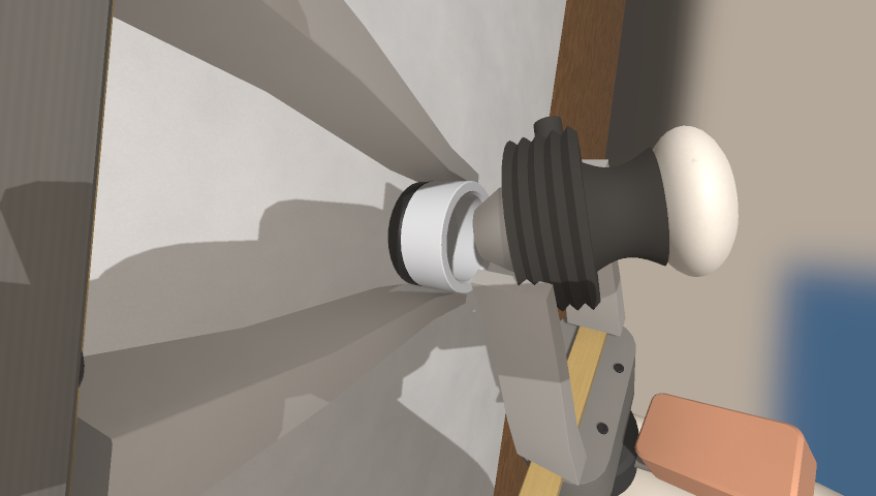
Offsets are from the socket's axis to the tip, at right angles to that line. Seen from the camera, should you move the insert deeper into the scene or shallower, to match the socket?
Deeper
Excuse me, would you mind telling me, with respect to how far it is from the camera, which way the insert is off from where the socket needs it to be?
Too near the camera
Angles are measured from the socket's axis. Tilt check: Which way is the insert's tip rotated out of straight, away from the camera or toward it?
The tip is rotated 8.4° toward the camera.
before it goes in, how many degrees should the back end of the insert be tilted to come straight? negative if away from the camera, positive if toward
+8.4°
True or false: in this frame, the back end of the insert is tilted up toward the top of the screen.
True
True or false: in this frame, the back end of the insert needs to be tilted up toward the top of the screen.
False
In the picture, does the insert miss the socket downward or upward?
It misses upward in the picture.
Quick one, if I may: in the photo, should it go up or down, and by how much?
Down, 2 mm
